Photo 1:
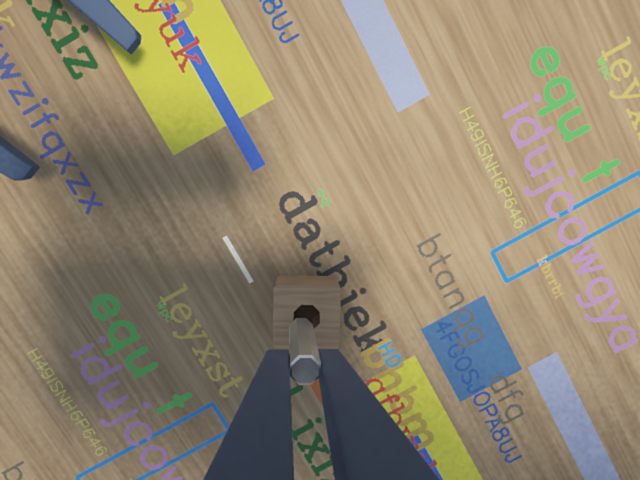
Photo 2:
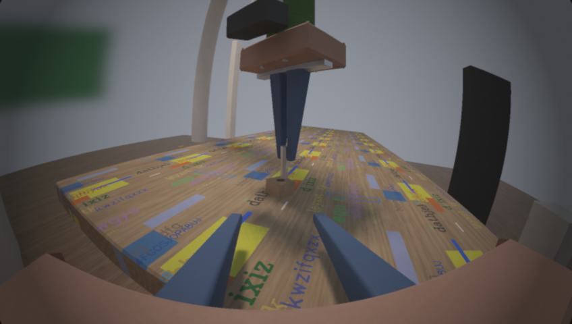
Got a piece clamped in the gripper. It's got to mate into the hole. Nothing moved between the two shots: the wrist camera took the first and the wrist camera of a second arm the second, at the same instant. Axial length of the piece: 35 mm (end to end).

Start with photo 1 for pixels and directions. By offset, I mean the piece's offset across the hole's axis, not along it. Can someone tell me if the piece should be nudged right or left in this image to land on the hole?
It should be nudged right.
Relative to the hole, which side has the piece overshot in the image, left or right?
Left
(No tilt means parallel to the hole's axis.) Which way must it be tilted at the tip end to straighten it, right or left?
right
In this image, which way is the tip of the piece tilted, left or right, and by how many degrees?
Left, 3 degrees
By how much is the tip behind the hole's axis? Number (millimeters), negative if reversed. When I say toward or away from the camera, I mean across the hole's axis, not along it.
3
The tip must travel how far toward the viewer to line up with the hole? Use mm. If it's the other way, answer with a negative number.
3
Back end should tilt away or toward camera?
away
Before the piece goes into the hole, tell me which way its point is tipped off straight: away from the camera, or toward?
Away
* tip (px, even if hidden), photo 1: (300, 328)
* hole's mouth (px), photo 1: (306, 317)
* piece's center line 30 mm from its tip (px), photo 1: (304, 363)
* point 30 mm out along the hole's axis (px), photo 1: (306, 352)
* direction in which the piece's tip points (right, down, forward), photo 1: [-0.08, -0.10, 0.99]
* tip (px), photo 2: (284, 178)
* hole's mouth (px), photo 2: (280, 180)
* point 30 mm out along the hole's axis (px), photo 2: (282, 152)
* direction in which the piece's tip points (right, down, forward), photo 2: [-0.02, 0.97, 0.22]
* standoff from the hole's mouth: 2 mm
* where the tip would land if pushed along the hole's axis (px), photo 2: (283, 180)
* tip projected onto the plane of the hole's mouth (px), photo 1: (301, 326)
